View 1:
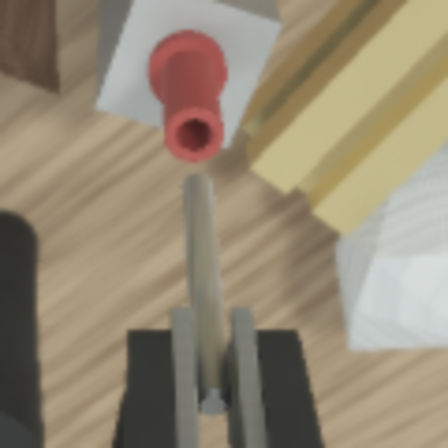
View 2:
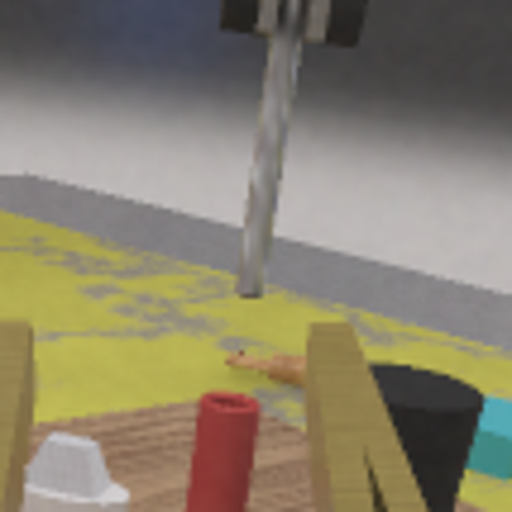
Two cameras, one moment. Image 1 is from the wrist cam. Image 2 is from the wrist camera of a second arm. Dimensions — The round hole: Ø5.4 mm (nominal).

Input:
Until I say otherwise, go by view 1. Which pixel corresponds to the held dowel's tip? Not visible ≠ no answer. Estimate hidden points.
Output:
[197, 182]

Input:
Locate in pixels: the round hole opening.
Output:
[194, 136]

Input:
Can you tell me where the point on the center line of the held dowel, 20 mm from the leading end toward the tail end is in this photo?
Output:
[203, 266]

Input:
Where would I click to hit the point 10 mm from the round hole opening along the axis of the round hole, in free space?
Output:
[197, 168]

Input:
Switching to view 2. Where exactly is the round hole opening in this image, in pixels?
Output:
[230, 400]

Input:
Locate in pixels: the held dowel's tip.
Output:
[248, 297]

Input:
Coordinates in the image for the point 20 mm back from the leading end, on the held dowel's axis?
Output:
[268, 160]

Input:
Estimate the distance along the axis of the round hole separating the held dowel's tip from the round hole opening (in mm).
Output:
16.2

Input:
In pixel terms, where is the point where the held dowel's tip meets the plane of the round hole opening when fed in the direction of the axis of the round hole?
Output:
[234, 402]

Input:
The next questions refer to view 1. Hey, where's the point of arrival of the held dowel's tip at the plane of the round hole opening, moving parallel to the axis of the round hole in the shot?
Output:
[191, 130]

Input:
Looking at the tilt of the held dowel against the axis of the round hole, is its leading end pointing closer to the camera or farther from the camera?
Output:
closer

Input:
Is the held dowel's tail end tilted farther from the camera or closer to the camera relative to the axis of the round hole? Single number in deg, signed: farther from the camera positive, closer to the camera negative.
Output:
2.7
